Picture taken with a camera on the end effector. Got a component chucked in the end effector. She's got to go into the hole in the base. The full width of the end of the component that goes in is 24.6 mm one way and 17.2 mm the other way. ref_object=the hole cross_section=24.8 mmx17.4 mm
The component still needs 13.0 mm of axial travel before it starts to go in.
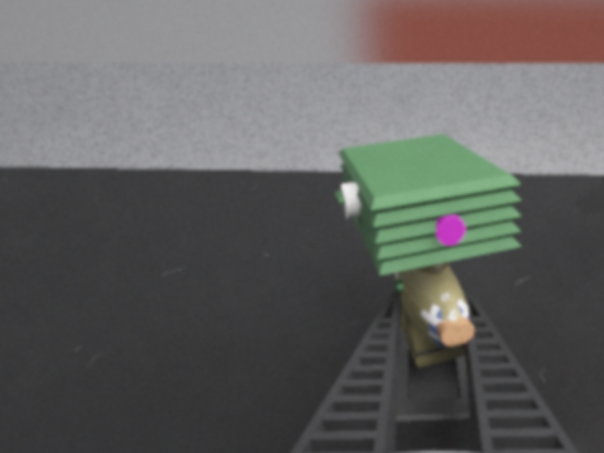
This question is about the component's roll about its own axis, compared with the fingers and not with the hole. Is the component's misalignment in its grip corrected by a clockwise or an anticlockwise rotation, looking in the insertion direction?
Clockwise
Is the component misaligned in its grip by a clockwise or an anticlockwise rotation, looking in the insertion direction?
Anticlockwise
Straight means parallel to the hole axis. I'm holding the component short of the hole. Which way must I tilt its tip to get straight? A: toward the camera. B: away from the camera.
B
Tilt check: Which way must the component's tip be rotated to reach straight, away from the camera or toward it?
The tip must be rotated 5° away from the camera.
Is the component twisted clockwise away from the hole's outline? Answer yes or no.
No
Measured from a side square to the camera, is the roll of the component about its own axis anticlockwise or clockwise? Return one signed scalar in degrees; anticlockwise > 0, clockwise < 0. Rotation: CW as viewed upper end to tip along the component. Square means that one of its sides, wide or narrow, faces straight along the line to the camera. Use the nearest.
14
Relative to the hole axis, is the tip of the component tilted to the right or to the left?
right
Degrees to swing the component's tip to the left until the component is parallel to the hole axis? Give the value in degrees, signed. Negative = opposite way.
4
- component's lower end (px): (432,342)
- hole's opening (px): (432,372)
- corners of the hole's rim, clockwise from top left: (407,349), (455,347), (461,398), (407,399)
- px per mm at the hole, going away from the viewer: 2.0
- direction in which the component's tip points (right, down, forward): [0.07, 0.91, 0.42]
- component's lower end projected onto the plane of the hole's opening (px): (432,372)
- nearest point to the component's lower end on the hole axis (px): (432,342)
